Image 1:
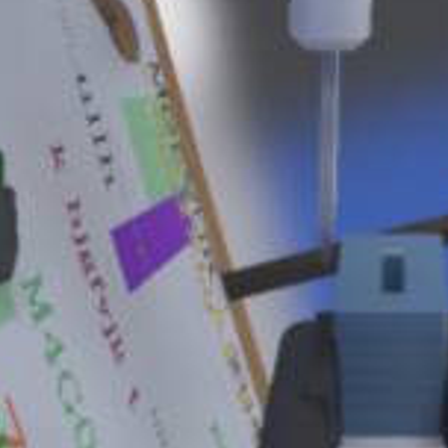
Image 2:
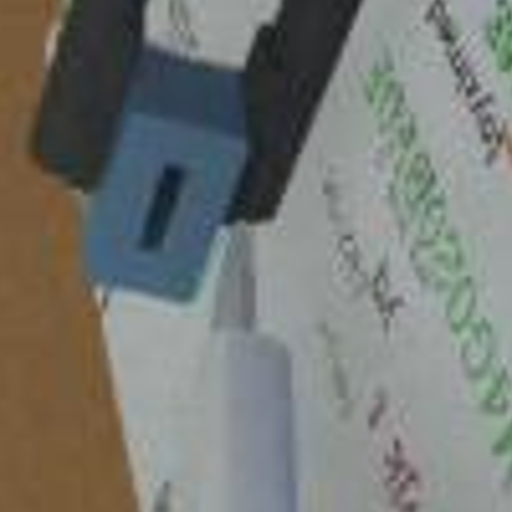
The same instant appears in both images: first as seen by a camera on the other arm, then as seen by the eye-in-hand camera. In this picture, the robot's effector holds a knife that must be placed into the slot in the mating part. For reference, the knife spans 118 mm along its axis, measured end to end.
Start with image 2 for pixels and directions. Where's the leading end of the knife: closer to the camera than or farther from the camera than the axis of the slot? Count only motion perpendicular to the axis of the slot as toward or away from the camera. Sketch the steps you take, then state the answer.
Image 2: leading end at (232, 238), slot at (162, 211)
Image 1: leading end at (326, 259), slot at (392, 270)
Let g be the gap along the axis, d the offset away from image 2's camera, and s the offset to the right in image 2
s ≈ 10.5 mm
In image 2 it looks 4.3 mm out along the axis: 0.5 g + 0.86 d - 0.04 s = 4.3
In image 1 it looks 1.8 mm out along the axis: 0.9 g + 0.42 d - 0.15 s = 1.8
Solving: g = 1.6 mm, d = 4.5 mm
Final answer: farther

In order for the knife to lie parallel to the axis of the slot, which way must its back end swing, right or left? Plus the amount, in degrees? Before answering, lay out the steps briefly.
Leading end at (232, 238)
50 mm back along its center line: (231, 437)
If it were straight, that would be at (248, 440)
The difference has a component of 17.1 px left
At about 7.78 px/mm, that's 17.1 / 7.78 = 2.2 mm
Its back end leans asin(2.2 / 50) = 3° that way, so its leading end points right
Final answer: 3° right

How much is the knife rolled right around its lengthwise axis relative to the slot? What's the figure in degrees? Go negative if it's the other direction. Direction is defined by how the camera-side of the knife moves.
-1
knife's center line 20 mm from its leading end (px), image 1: (328, 150)
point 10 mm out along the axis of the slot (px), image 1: (392, 217)
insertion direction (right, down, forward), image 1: [0.00, 0.90, 0.44]
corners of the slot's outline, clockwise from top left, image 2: (166, 166), (188, 171), (158, 255), (137, 250)
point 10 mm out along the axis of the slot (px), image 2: (162, 245)
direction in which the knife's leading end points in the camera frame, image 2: [0.02, -0.67, 0.75]
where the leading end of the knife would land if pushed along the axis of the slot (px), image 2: (232, 233)
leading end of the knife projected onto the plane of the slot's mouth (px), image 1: (326, 268)

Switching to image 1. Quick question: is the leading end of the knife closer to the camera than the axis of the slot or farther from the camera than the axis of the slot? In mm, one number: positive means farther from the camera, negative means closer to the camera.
1.1

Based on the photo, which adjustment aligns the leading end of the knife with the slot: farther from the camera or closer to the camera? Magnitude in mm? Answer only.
1.1 mm closer

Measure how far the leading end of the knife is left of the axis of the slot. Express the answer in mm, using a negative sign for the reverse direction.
11.3
